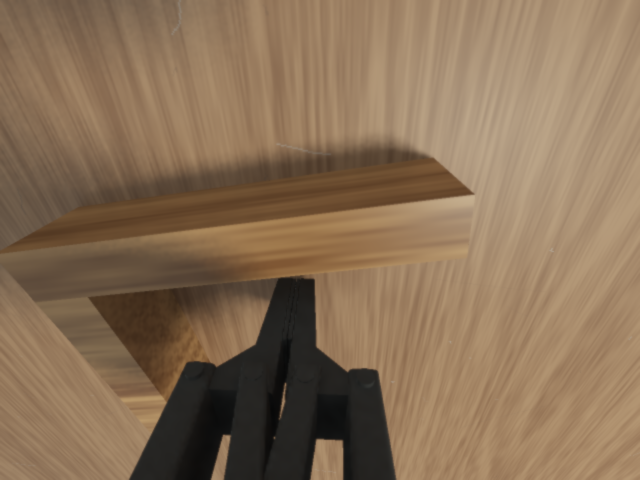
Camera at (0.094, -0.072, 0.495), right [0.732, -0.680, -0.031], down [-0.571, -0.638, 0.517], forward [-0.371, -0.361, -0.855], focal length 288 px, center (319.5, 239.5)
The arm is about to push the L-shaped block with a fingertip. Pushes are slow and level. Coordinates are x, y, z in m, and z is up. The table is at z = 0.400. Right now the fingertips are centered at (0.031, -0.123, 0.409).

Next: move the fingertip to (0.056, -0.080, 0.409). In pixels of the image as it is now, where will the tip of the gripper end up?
(255, 182)

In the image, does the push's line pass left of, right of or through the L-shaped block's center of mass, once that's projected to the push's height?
Right of it

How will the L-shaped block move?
It slides, and turns counterclockwise by about 20° (seen from above).

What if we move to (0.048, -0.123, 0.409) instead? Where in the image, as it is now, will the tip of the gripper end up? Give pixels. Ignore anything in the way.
(329, 277)

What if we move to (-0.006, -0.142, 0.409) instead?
(270, 361)
